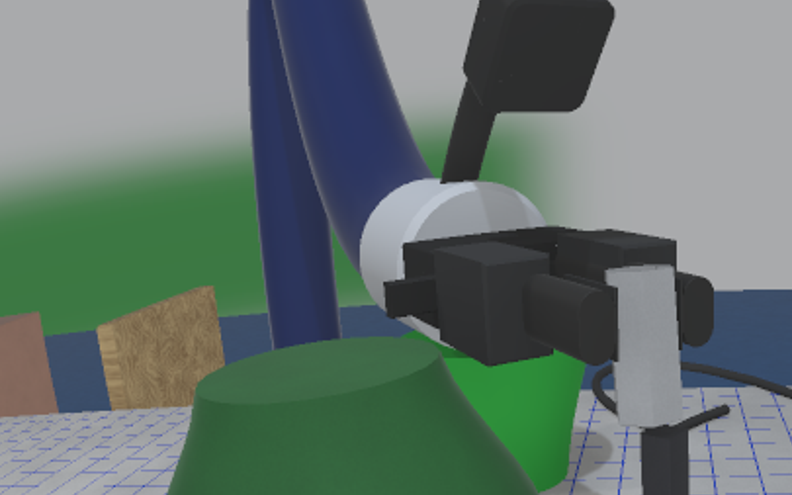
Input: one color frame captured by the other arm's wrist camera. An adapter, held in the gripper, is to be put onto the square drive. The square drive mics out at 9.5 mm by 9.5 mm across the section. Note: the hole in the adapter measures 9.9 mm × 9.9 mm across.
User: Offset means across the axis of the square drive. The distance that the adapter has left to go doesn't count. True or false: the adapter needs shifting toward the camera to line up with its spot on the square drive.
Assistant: True

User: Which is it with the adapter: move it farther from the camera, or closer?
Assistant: Move it closer to the camera, 3 mm.

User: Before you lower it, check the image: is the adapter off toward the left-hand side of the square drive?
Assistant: Yes

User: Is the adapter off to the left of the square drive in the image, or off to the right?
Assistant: It's off to the left.

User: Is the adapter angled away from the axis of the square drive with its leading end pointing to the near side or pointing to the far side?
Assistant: Near side

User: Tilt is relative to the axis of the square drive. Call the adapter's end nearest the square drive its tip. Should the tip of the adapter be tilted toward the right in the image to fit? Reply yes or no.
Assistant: no
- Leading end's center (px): [649, 418]
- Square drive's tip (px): [664, 431]
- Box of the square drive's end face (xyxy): [638, 423, 689, 439]
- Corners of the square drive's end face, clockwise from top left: [638, 433], [659, 423], [689, 429], [668, 439]
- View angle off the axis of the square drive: 70.9°
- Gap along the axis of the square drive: 3 mm
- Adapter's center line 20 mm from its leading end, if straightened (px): [647, 344]
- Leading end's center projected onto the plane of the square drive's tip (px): [650, 427]
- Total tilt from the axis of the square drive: 4.1°
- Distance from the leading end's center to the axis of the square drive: 5 mm
